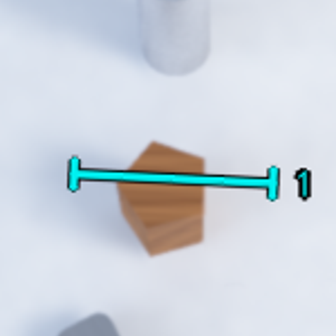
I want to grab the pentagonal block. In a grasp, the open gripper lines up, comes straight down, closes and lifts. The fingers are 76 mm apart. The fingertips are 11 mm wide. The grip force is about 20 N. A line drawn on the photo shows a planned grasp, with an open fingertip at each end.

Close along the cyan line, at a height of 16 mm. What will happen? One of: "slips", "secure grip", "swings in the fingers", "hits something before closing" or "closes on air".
secure grip
